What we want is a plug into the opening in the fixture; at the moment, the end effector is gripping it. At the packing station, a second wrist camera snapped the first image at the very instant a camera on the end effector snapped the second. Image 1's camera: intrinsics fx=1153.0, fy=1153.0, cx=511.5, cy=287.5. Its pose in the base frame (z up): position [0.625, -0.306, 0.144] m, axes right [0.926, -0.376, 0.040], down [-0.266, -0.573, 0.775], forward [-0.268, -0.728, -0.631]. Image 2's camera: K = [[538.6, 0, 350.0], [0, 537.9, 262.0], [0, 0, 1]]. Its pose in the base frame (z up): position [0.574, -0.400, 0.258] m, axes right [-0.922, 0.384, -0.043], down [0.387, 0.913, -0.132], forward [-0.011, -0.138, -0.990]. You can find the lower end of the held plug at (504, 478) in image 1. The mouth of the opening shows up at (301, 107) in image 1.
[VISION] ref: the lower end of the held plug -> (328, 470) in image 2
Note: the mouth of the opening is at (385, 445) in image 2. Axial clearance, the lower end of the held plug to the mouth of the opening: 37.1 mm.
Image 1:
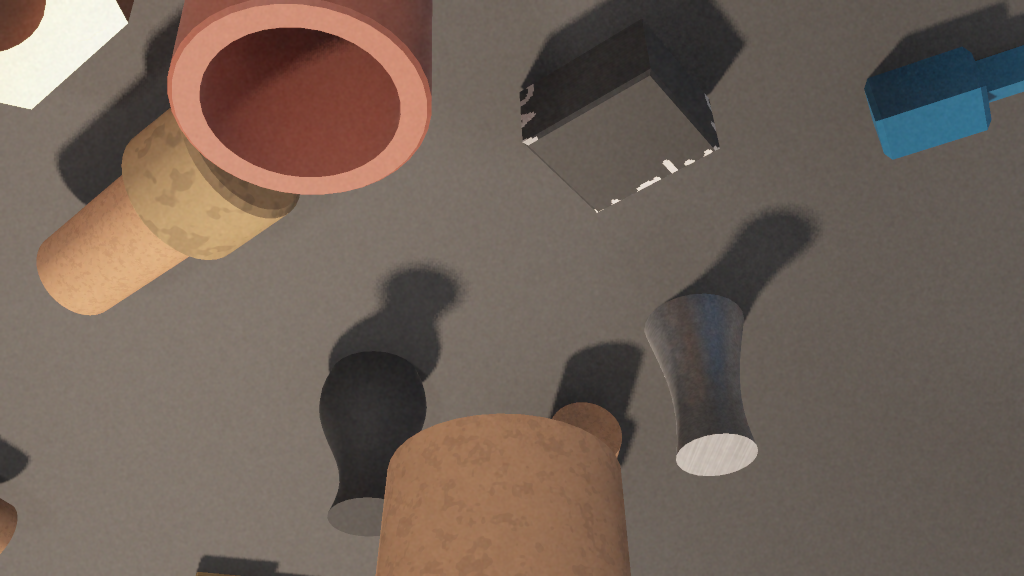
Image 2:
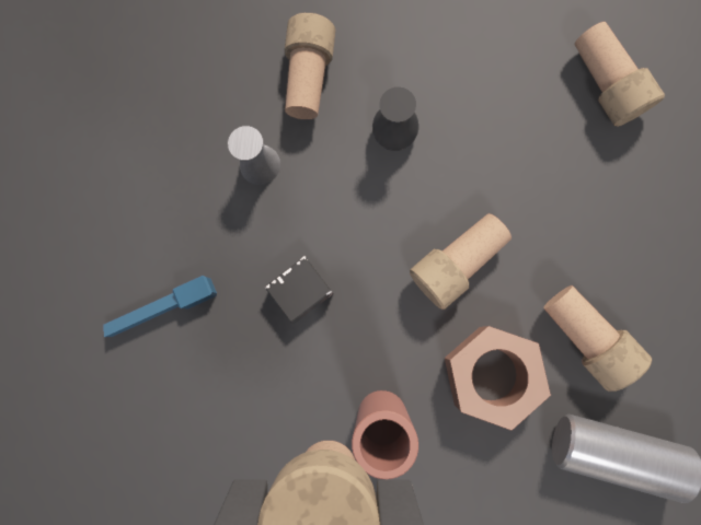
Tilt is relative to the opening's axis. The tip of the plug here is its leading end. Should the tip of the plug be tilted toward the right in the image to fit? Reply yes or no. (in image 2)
yes

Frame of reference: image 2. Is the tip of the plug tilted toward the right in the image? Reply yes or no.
no

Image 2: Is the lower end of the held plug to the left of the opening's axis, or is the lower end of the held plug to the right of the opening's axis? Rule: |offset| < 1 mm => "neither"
left

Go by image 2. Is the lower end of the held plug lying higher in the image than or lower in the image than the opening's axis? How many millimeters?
higher, 0.5 mm

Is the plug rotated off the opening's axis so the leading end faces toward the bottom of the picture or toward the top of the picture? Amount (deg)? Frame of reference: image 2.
up, 1 degree

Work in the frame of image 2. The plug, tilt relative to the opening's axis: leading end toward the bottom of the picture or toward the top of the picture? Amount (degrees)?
up, 1 degree
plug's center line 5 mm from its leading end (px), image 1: (503, 545)
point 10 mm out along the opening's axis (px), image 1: (292, 189)
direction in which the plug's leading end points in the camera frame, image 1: [0.00, -0.77, 0.64]
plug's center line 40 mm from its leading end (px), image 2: (319, 521)
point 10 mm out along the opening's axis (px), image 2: (385, 451)
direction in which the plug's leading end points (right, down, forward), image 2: [0.00, 0.12, 0.99]
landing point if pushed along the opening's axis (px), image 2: (337, 443)
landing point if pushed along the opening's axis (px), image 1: (489, 107)
